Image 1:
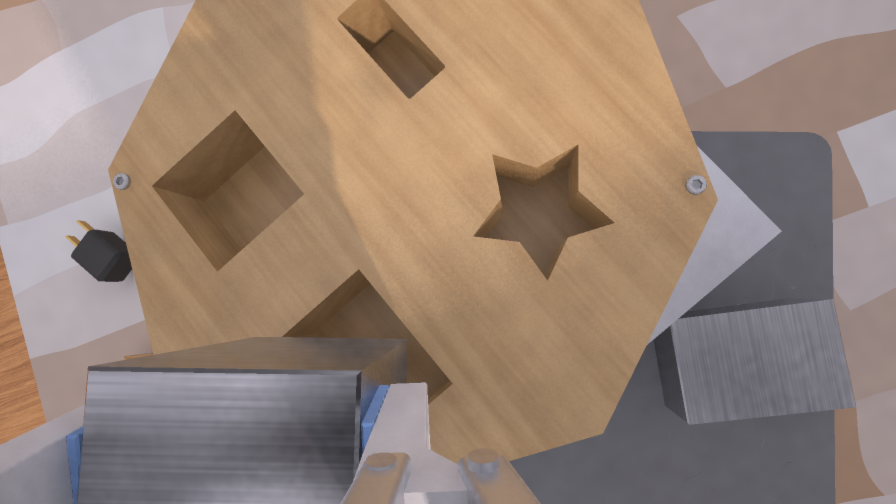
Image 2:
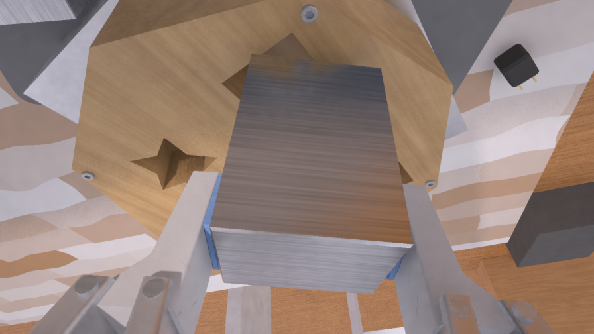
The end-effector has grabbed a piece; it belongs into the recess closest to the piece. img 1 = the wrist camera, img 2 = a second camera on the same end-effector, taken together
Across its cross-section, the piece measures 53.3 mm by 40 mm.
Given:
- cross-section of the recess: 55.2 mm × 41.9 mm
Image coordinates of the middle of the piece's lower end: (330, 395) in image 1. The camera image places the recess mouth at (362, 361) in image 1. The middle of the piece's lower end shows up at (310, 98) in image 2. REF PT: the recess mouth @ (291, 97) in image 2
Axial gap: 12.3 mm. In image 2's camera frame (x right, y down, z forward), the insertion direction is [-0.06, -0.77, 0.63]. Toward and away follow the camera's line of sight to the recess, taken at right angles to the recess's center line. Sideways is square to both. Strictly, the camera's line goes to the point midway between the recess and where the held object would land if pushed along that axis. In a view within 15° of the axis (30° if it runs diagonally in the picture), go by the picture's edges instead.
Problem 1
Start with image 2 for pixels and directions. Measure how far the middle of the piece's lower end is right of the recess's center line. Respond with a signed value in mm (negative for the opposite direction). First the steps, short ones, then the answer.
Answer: Tip at (310, 98), recess at (291, 97)
Gap along the axis ≈ 12.3 mm
Pushed straight in, it lands at (308, 81)
Its miss has a component of 18.7 px right
Scale that way ≈ 2.03 px/mm
Offset = 18.7 / 2.03 = 9.2 mm
Answer: 9.2
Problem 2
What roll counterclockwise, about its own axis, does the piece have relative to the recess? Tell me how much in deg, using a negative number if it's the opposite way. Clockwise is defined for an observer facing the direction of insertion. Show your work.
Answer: Across its tip, its midline runs from (254, 91) to (366, 104)
Matched to the recess, that would run from (275, 56) to (339, 131)
So it's rolled about 49° counterclockwise
Answer: 49
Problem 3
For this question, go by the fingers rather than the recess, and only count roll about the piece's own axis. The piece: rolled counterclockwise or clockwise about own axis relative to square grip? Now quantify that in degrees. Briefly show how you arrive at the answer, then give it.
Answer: Across its tip, its midline runs from (254, 91) to (366, 104)
Square in the fingers, that would run from (254, 94) to (367, 101)
So it's rolled about 3° clockwise
Answer: Clockwise, 3 deg
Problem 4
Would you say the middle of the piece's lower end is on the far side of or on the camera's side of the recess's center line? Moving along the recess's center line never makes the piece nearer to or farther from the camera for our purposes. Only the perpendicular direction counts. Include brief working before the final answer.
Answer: Image 2: tip at (310, 98), recess at (291, 97)
Image 1: tip at (330, 395), recess at (362, 361)
Let g be the gap along the axis, d the offset away from image 2's camera, and s the offset to the right in image 2
s ≈ 9.2 mm
In image 2 it looks 0.7 mm out along the axis: 0.63 g + 0.78 d - 0.03 s = 0.7
In image 1 it looks 6.1 mm across the axis (down is positive): -0.97 d - 0.25 s = 6.1
Solving: g = 12.3 mm, d = -8.7 mm
Answer: Camera's side
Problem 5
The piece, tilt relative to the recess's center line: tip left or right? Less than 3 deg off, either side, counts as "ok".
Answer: Right
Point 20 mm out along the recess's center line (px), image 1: (344, 370)
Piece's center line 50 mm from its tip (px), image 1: (276, 434)
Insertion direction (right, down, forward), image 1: [0.12, 0.08, 0.99]
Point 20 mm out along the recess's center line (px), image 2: (293, 125)
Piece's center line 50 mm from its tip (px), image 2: (307, 187)
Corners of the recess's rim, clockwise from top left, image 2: (221, 83), (292, 32), (354, 110), (291, 145)
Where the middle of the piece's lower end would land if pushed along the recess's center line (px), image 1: (342, 388)
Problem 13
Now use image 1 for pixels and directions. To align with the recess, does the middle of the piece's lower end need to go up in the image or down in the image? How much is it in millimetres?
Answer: Up, 5.6 mm
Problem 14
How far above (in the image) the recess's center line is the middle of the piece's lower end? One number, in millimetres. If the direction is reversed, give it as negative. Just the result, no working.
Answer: -5.6
